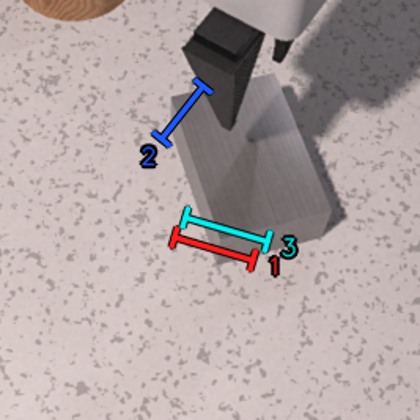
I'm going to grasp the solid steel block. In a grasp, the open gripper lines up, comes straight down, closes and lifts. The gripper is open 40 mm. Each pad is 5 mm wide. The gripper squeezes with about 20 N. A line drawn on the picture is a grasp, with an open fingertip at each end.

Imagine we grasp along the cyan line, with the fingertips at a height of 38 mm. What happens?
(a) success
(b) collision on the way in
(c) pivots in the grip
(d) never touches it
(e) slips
d
